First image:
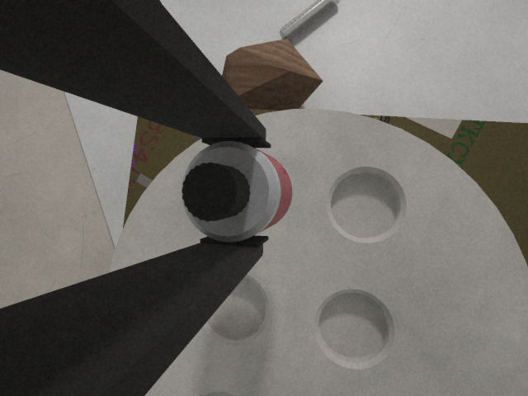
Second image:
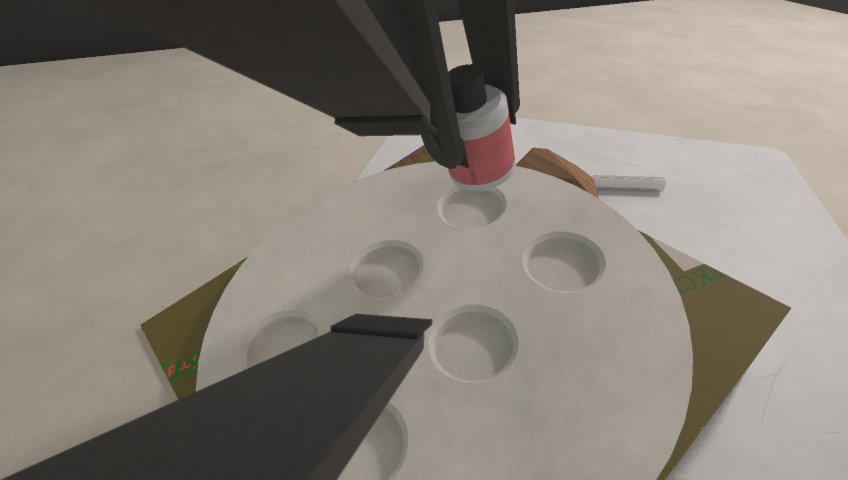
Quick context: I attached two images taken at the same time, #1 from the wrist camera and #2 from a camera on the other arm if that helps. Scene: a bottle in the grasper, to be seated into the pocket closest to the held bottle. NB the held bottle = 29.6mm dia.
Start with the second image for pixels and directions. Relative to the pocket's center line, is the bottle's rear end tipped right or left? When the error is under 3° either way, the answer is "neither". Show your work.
Leading end at (482, 171)
30 mm back along its center line: (471, 115)
If it were straight, that would be at (479, 112)
The difference has a component of 8.2 px left
At about 2.49 px/mm, that's 8.2 / 2.49 = 3.3 mm
Its rear end leans asin(3.3 / 30) = 6° that way, so its leading end points right
Answer: Left
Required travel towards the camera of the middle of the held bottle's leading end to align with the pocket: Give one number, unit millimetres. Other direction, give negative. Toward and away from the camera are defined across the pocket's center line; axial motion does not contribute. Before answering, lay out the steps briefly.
The second image: leading end at (482, 171), pocket at (471, 204)
The first image: leading end at (257, 191), pocket at (246, 192)
Let g be the gap along the axis, d the offset away from the second image's camera, and s the offset to the right in the second image
s ≈ 6.5 mm
In the second image it looks 14.3 mm out along the axis: 0.74 g + 0.67 d - 0.01 s = 14.3
In the first image it looks -3.7 mm out along the axis: 0.24 g + 0.86 d - 0.44 s = -3.7
Solving: g = 27.2 mm, d = -8.6 mm
Answer: -8.6
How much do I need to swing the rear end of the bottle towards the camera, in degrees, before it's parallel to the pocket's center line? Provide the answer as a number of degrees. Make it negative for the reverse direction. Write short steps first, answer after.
Leading end at (482, 171)
30 mm back along its center line: (471, 115)
If it were straight, that would be at (479, 112)
The difference has a component of 1.3 px towards the camera
At about 1.34 px/mm, that's 1.3 / 1.34 = 1.0 mm
Its rear end leans asin(1.0 / 30) = 2° that way, so its leading end points away from the camera
Answer: -2
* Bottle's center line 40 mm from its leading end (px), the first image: (220, 191)
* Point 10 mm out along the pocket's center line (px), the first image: (241, 190)
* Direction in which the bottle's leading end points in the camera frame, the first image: [0.23, -0.03, 0.97]
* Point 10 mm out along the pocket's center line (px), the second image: (470, 189)
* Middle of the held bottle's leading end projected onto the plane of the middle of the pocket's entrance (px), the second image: (485, 214)
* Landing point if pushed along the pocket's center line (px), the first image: (267, 196)
